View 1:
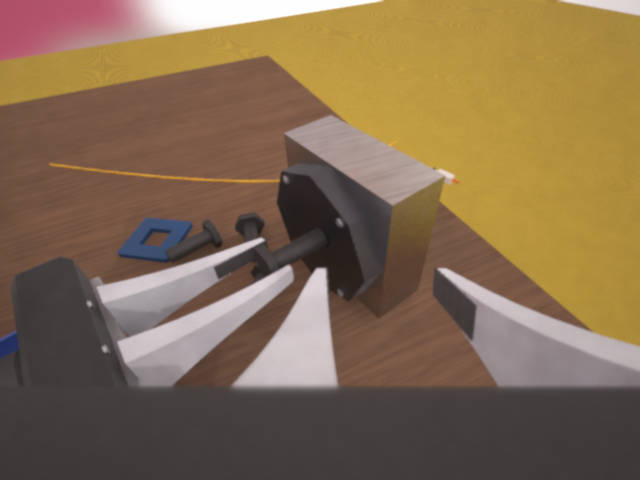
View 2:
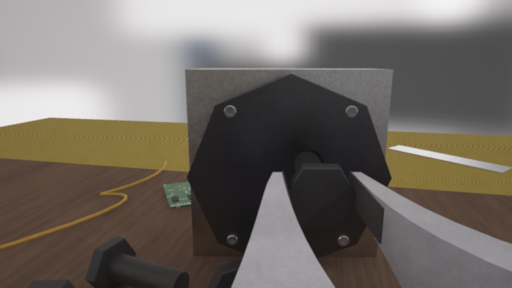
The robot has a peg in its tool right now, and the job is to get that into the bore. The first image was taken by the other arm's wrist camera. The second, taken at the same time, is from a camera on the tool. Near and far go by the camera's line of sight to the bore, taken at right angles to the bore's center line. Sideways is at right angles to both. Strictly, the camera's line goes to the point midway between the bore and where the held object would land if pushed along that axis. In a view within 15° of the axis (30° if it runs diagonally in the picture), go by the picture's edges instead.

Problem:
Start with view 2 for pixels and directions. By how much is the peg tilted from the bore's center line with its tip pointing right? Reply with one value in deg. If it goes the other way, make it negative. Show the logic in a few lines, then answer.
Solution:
Tip at (307, 163)
30 mm back along its center line: (314, 183)
If it were straight, that would be at (315, 182)
The difference has a component of 1.3 px left
At about 2.23 px/mm, that's 1.3 / 2.23 = 0.6 mm
Its back end leans asin(0.6 / 30) = 1° that way, so its tip points right
=> 1
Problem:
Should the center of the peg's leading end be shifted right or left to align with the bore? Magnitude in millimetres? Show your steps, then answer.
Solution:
Tip at (307, 163), bore at (309, 163)
Gap along the axis ≈ 0.3 mm
Pushed straight in, it lands at (306, 163)
Its miss has a component of 2.7 px left
Scale that way ≈ 1.88 px/mm
Offset = 2.7 / 1.88 = 1.4 mm
=> right, 1.4 mm
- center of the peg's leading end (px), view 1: (321, 236)
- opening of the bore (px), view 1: (323, 237)
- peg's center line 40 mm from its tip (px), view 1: (274, 262)
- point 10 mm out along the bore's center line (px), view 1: (312, 243)
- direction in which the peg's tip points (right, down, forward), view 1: [0.81, -0.44, 0.39]
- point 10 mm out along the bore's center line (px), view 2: (312, 169)
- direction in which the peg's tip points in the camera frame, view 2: [0.03, -0.23, 0.97]
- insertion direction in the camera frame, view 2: [0.01, -0.23, 0.97]
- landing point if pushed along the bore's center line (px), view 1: (321, 236)
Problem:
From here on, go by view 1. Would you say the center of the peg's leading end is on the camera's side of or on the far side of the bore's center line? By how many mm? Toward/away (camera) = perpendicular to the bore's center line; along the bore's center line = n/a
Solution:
far side, 1.0 mm
